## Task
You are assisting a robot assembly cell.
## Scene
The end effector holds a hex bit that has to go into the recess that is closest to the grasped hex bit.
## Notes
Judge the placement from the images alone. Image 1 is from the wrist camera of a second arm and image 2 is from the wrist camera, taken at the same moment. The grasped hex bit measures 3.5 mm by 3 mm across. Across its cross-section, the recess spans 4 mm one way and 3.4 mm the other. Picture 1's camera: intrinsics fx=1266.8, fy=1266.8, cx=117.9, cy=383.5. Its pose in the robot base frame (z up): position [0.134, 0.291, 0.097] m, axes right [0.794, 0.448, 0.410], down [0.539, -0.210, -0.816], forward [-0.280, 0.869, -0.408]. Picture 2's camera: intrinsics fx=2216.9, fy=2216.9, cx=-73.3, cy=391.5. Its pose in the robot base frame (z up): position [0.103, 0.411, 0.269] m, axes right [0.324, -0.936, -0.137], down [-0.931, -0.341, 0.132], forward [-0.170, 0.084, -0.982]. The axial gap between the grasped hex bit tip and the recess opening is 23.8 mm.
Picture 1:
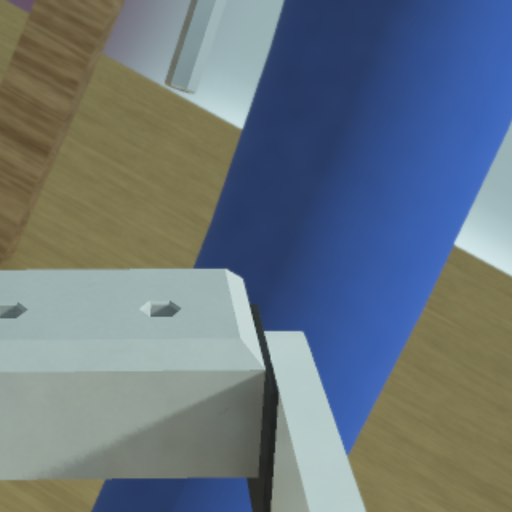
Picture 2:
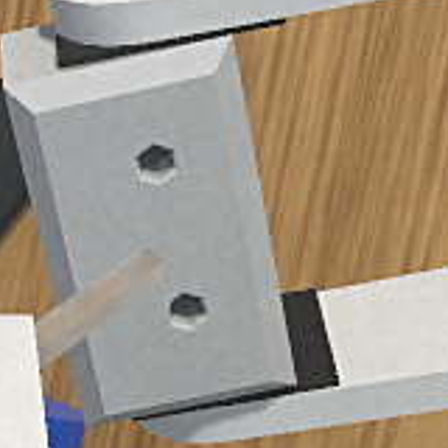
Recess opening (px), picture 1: (160, 308)
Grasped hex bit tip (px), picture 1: (179, 89)
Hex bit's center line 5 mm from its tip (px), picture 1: (195, 42)
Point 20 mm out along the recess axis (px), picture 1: (163, 133)
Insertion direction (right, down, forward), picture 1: [0.00, 0.87, 0.49]
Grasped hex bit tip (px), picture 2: (148, 267)
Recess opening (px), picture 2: (156, 164)
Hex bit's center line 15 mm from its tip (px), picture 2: (95, 304)
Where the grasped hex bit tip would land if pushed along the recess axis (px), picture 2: (127, 154)
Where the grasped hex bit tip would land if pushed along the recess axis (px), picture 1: (174, 298)

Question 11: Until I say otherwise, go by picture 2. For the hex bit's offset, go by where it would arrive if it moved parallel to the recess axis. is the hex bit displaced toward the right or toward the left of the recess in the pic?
toward the left

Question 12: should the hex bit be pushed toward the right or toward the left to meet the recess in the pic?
toward the right

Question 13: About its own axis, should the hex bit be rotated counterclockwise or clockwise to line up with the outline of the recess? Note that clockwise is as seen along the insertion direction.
Counterclockwise

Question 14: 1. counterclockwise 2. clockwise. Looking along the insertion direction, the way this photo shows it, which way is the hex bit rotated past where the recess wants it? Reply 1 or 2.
2

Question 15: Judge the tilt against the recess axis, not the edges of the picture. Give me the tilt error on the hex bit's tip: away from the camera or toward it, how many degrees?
Away from the camera, 19°

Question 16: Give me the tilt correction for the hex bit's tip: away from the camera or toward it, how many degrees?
Toward the camera, 19°

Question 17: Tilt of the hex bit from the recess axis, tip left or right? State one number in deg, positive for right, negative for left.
19

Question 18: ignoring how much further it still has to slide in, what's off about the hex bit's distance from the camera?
it's too close

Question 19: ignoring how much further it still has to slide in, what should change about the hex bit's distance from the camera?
make it farther

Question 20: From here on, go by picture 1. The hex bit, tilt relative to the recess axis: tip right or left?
Left
